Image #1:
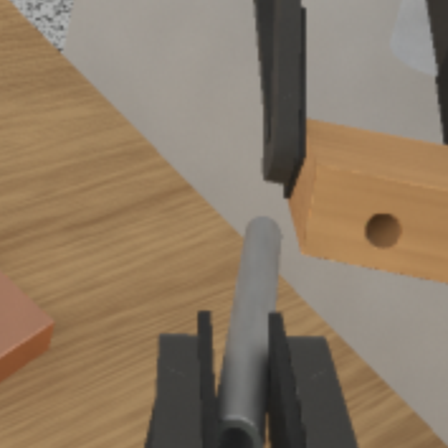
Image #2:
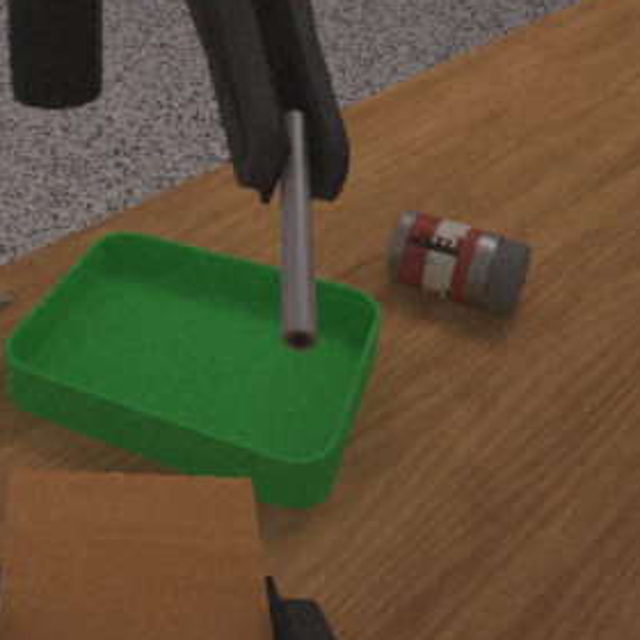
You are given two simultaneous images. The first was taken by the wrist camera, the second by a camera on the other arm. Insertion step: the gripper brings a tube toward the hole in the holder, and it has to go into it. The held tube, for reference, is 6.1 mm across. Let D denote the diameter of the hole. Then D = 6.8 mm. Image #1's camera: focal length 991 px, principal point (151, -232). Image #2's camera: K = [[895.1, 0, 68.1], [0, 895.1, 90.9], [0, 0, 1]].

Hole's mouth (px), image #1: (383, 231)
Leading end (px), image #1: (263, 234)
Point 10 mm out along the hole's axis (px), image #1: (394, 256)
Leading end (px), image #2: (299, 340)
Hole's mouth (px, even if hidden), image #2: (147, 509)
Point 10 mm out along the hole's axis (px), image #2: (145, 450)
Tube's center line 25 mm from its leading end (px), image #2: (296, 234)
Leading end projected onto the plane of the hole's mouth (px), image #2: (331, 493)
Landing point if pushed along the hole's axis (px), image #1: (251, 170)
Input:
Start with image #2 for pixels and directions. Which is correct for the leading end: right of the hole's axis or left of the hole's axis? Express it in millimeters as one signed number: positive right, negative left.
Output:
27.9
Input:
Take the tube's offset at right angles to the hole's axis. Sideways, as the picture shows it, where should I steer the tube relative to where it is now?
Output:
Further left
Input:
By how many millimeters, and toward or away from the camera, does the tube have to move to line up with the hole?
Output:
1.7 mm away from the camera.
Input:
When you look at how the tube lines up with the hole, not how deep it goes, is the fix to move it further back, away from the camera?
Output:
Yes
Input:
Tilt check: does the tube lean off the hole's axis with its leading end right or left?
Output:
Left
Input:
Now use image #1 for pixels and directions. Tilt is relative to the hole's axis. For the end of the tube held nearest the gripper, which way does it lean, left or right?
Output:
left
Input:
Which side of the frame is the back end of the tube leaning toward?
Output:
Left
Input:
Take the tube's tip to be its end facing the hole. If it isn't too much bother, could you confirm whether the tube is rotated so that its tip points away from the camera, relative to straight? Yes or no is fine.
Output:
Yes
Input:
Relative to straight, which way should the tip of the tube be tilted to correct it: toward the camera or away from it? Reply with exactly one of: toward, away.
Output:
toward
